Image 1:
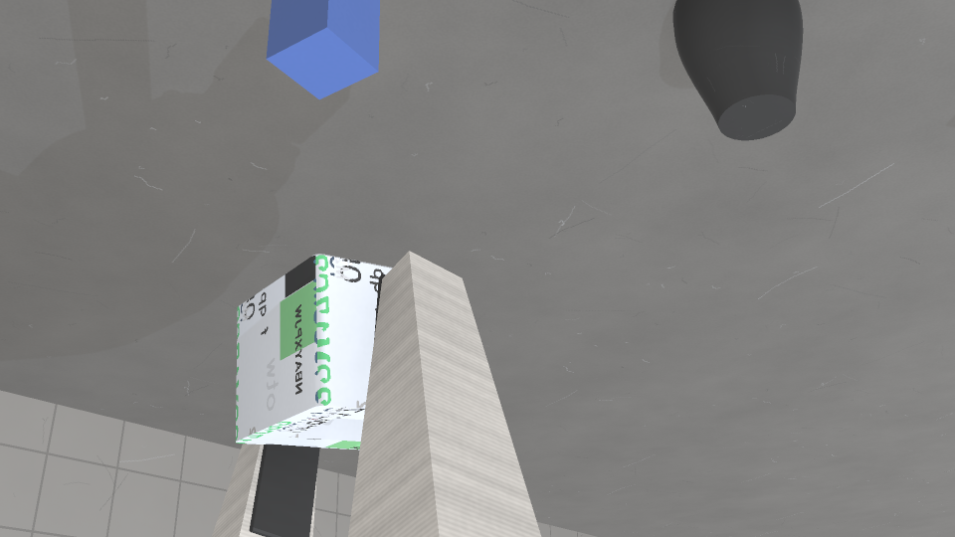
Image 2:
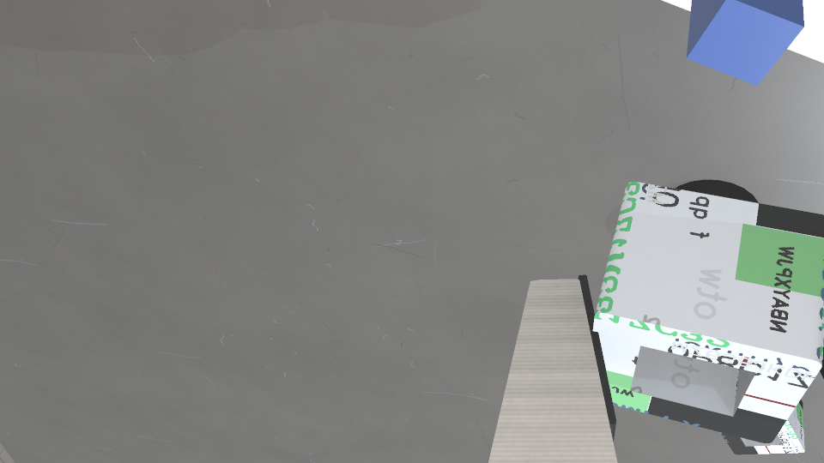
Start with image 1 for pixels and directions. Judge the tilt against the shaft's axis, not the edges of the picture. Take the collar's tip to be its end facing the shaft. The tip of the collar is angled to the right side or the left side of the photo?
It is angled to the left side.

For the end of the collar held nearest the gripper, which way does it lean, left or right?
right

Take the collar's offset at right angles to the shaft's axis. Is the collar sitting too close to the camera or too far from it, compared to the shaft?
Too far

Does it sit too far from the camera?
Yes.

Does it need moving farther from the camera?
No.

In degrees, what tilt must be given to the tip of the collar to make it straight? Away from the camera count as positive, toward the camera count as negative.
+7°

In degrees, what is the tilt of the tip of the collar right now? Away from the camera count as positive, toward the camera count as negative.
-7°

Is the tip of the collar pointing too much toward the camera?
Yes

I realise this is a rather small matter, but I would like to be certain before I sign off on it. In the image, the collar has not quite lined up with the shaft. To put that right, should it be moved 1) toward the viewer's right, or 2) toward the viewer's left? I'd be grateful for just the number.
2

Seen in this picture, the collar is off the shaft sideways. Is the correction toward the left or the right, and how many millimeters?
Toward the left, 5.9 mm

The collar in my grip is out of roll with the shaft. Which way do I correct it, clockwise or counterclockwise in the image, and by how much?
Clockwise, by 19°.

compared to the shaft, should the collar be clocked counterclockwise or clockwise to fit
clockwise
